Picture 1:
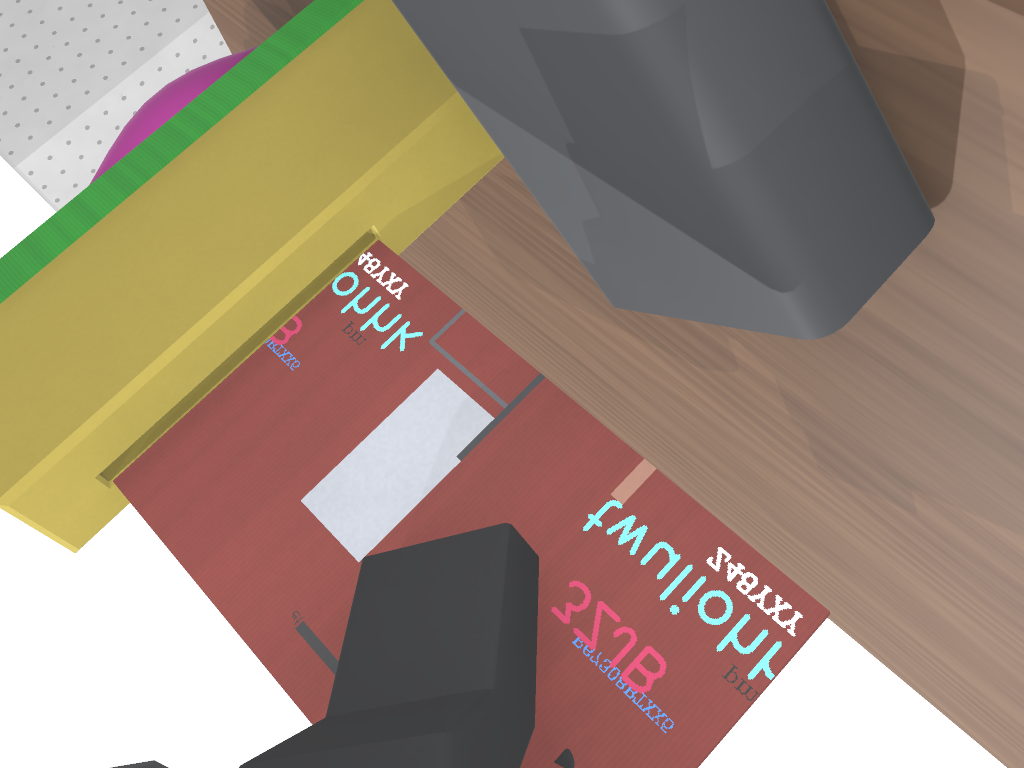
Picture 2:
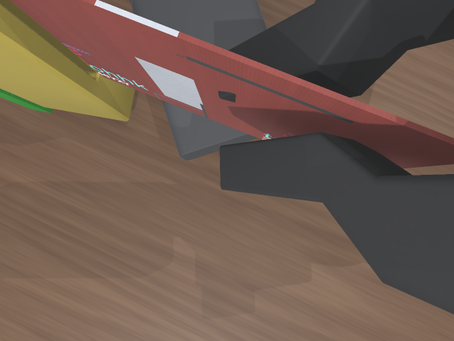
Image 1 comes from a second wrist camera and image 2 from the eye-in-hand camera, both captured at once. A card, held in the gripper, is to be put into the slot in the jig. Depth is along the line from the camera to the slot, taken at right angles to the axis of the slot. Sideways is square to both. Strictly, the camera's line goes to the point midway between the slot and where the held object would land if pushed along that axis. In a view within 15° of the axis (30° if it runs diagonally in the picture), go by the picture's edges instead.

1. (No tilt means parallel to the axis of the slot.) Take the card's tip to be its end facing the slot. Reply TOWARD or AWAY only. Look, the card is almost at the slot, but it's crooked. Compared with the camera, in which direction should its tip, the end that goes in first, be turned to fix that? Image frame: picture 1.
AWAY
